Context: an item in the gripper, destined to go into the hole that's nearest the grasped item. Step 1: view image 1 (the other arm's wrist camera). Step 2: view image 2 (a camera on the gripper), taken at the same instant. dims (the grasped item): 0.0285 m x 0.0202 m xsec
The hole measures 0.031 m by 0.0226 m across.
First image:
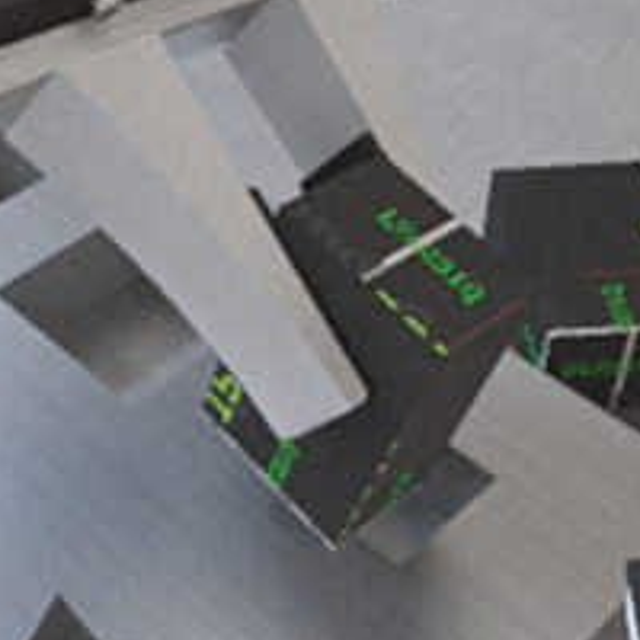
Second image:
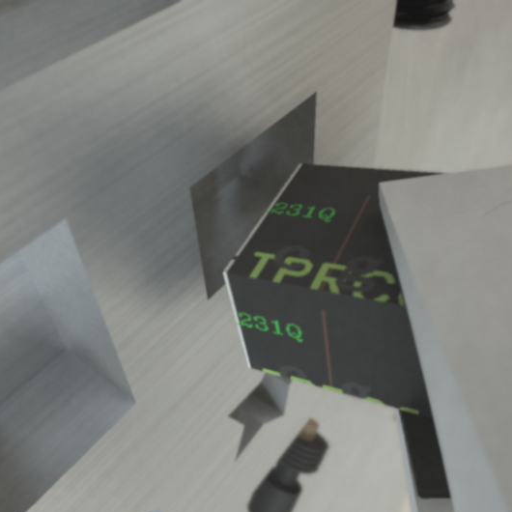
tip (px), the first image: (311, 447)
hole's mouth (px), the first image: (370, 461)
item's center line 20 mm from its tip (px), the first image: (353, 364)
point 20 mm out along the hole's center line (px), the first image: (378, 372)
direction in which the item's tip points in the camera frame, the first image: [-0.22, 0.66, 0.72]
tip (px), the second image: (273, 262)
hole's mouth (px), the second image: (261, 196)
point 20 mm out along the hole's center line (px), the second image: (374, 242)
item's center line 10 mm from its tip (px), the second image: (333, 272)
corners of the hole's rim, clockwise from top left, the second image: (189, 187), (316, 91), (312, 202), (207, 300)
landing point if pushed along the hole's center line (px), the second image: (246, 249)
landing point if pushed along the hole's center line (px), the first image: (310, 472)

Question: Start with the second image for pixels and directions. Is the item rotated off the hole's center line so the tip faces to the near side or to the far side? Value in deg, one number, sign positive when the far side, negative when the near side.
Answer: -3

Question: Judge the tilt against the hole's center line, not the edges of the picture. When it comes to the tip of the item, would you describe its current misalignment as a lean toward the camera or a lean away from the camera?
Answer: Toward

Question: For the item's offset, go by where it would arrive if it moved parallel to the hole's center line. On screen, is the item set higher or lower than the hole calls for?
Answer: lower

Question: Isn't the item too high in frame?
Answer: No

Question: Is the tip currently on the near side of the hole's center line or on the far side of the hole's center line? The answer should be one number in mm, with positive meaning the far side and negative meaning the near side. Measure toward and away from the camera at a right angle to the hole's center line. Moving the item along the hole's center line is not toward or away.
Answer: 2.4

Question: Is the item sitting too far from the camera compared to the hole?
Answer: Yes

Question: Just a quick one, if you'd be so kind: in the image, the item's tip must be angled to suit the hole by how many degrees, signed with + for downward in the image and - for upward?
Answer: -15°
